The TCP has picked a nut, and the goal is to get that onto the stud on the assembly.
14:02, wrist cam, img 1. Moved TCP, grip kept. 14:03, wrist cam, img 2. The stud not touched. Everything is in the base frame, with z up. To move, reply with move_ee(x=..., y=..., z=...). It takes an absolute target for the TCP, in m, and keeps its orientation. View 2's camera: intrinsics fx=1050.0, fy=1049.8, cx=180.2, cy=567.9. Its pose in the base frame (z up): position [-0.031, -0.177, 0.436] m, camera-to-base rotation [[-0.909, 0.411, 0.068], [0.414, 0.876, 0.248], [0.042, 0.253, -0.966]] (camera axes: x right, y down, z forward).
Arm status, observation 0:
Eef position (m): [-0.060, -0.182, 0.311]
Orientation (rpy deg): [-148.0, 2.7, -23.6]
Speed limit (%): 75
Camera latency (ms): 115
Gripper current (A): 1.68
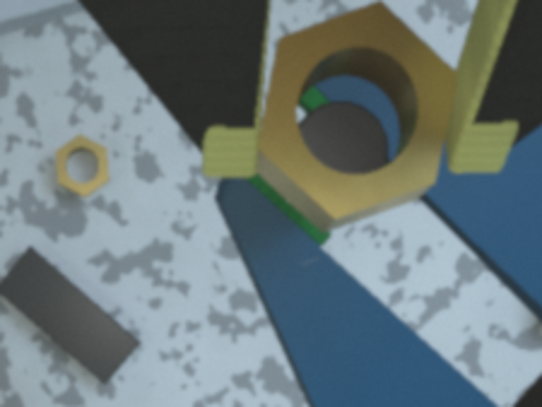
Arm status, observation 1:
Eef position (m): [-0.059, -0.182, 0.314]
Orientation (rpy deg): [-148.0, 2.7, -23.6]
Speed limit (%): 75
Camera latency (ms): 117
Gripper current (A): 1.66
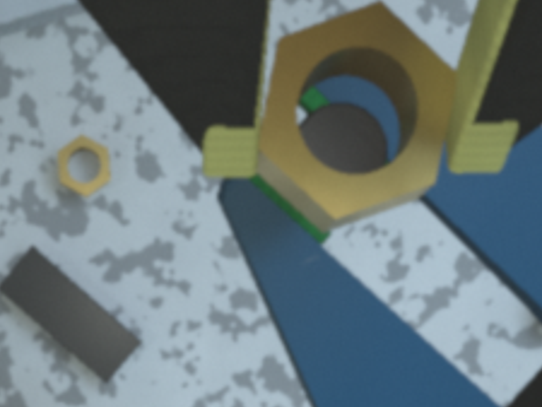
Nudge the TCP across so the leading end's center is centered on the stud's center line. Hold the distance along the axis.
move_ee(x=-0.059, y=-0.180, z=0.314)
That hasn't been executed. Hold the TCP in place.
move_ee(x=-0.059, y=-0.182, z=0.314)
